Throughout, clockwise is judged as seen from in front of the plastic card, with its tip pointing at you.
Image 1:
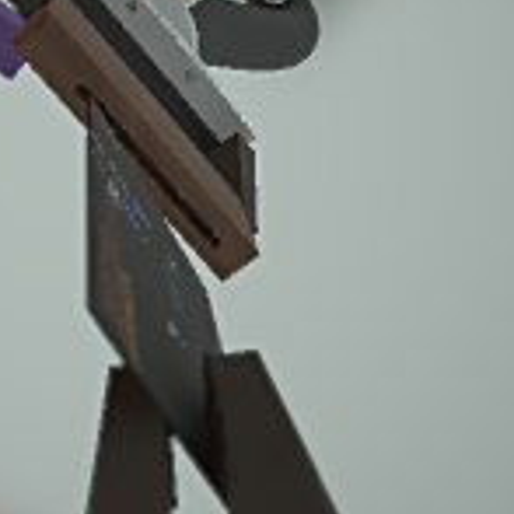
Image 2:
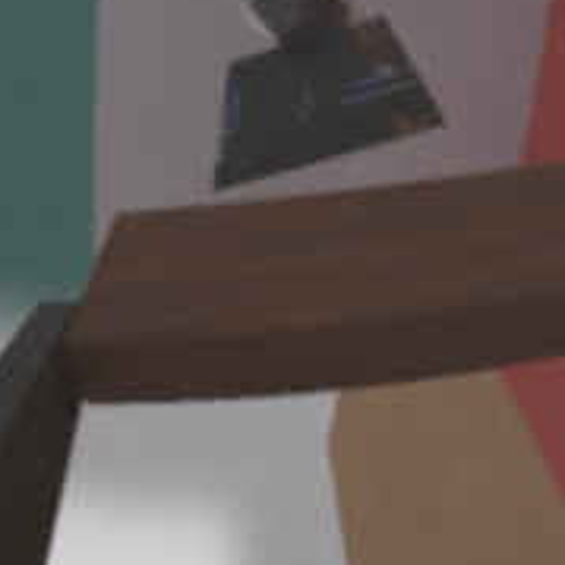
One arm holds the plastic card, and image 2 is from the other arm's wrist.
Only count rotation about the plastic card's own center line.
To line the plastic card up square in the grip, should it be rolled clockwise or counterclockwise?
Counterclockwise
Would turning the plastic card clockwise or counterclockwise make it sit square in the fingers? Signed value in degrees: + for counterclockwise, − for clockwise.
23.1
